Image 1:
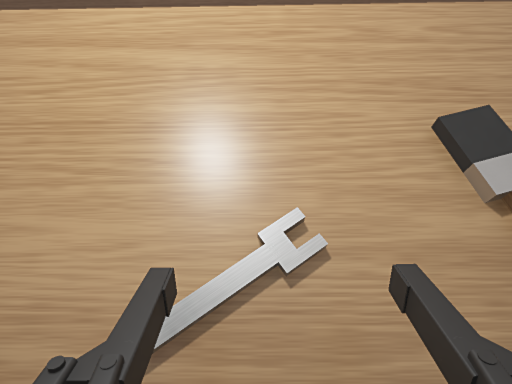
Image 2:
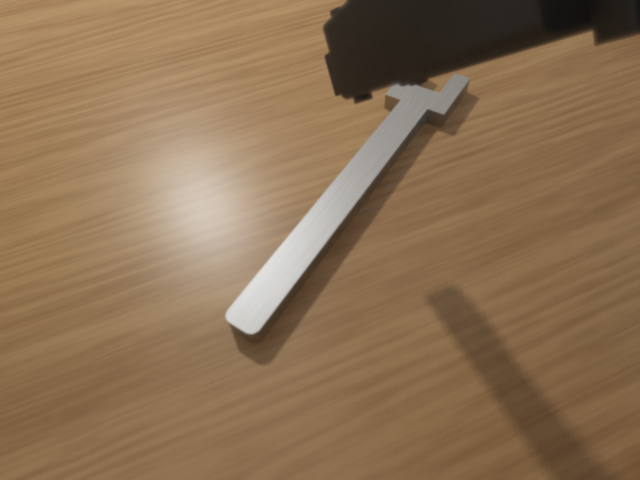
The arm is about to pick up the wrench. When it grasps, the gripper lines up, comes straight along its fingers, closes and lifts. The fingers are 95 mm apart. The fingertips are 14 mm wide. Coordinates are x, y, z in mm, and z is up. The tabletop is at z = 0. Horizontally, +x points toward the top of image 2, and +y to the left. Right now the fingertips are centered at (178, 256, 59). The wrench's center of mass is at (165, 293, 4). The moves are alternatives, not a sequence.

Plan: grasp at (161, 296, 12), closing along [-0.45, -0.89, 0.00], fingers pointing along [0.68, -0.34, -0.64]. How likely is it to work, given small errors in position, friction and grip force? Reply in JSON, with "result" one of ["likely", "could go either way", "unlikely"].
{"result": "likely"}

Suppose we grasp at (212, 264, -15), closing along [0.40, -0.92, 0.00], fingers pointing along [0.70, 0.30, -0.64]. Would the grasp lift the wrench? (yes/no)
no

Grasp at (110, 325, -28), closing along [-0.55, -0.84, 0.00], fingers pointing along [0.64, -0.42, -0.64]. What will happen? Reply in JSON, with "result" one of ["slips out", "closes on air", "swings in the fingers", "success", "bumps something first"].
{"result": "bumps something first"}

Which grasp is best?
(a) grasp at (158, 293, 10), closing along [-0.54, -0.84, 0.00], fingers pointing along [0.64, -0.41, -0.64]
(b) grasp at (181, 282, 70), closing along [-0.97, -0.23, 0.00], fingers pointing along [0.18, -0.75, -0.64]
(a)

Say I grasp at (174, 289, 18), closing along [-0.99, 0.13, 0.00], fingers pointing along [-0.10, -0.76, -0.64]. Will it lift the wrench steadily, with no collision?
No.

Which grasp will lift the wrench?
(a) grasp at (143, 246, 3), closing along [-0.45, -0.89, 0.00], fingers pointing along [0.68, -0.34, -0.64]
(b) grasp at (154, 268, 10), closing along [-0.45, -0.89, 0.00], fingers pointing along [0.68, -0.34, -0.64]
(b)

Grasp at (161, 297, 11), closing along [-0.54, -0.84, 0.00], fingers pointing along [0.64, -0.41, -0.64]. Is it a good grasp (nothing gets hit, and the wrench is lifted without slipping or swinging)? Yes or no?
Yes

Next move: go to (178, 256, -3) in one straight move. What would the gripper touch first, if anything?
The wrench

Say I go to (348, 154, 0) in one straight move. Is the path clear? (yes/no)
no

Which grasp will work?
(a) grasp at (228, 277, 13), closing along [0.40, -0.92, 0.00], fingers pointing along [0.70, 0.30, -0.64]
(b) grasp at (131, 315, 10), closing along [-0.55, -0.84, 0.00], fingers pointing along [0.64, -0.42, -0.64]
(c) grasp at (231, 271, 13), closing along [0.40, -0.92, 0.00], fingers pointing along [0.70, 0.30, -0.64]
(b)

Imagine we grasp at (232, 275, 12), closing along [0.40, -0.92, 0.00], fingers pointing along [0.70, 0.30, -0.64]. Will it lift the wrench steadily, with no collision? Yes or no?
No

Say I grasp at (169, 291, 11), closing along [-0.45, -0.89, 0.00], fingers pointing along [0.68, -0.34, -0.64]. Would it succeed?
Yes
